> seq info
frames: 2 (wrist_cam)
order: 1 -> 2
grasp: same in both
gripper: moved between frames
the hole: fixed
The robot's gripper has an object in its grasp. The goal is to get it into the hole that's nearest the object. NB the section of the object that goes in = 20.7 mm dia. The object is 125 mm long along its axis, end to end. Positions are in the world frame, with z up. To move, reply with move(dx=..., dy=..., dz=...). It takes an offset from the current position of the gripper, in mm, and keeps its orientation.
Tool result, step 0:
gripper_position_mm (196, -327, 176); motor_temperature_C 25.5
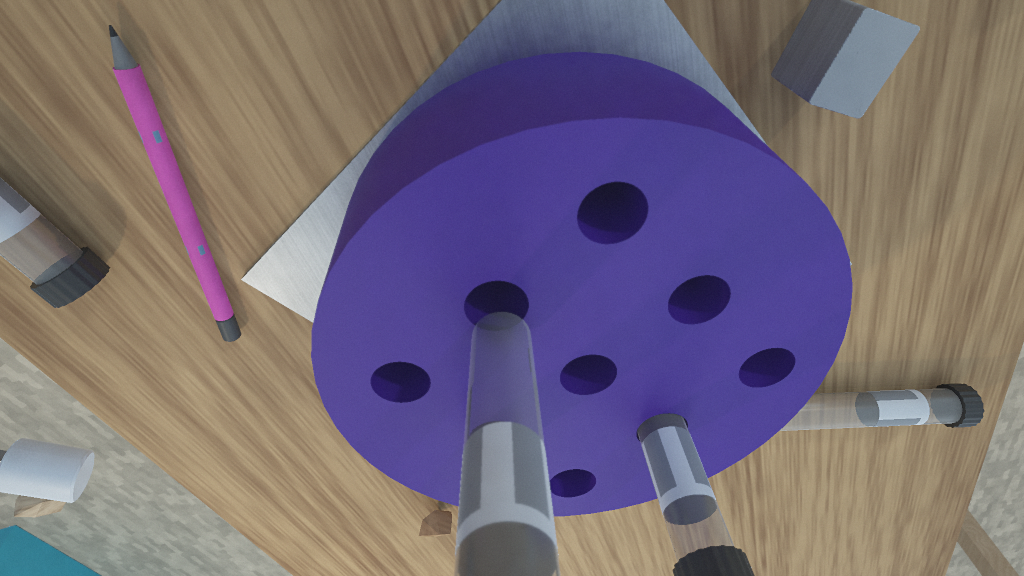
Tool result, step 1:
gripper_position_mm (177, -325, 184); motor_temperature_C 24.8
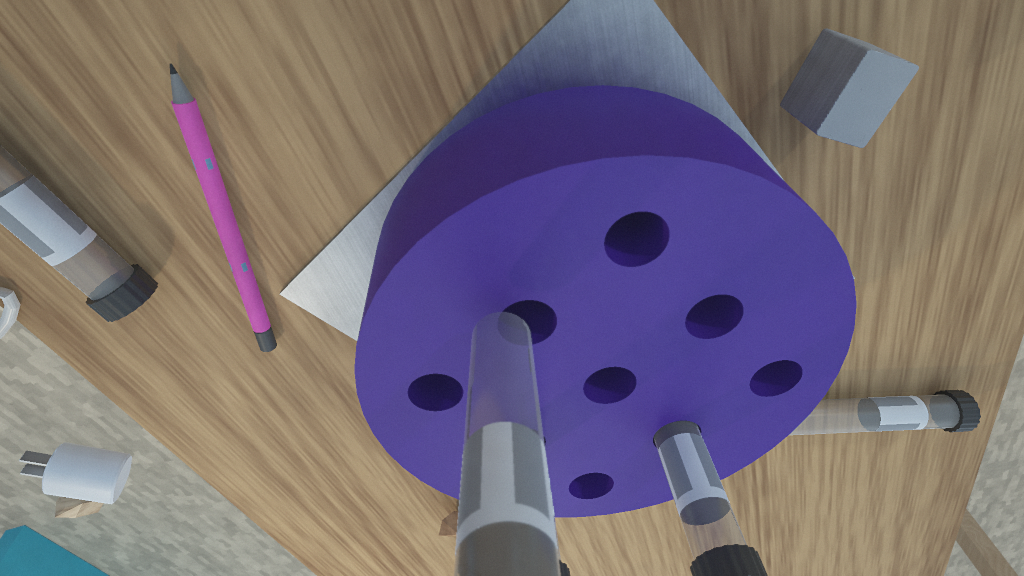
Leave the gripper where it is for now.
move(dx=0, dy=0, dz=0)
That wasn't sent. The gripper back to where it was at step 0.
move(dx=19, dy=-2, dz=-8)
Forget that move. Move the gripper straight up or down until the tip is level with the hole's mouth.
move(dx=0, dy=0, dz=-11)
